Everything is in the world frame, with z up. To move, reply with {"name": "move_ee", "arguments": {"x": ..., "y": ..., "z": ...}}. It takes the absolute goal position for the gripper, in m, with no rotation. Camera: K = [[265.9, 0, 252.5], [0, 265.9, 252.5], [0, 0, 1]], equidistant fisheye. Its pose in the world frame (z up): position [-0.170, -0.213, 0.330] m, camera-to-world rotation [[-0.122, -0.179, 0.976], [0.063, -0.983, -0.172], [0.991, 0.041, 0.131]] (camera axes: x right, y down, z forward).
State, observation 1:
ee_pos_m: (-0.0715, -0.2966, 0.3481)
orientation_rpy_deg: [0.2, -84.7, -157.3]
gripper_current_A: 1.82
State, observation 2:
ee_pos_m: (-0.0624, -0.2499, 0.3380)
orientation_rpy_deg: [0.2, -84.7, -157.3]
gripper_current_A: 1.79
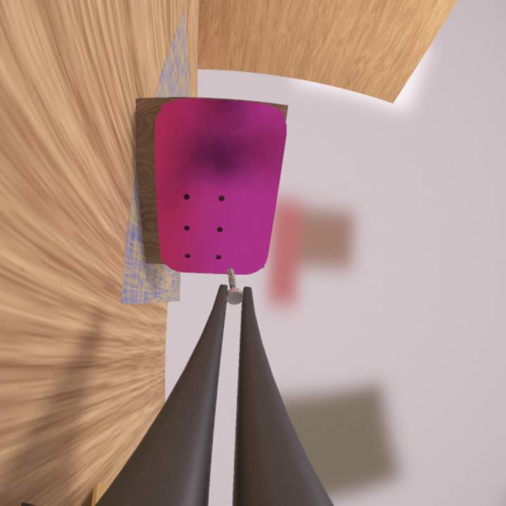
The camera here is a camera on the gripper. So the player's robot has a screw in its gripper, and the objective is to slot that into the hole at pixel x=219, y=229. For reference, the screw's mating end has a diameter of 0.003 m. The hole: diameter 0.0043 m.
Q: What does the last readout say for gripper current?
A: 1.79 A
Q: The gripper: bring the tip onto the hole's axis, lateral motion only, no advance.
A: {"name": "move_ee", "arguments": {"x": -0.0561, "y": -0.2651, "z": 0.3325}}
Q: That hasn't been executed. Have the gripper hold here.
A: {"name": "move_ee", "arguments": {"x": -0.0624, "y": -0.2499, "z": 0.3380}}
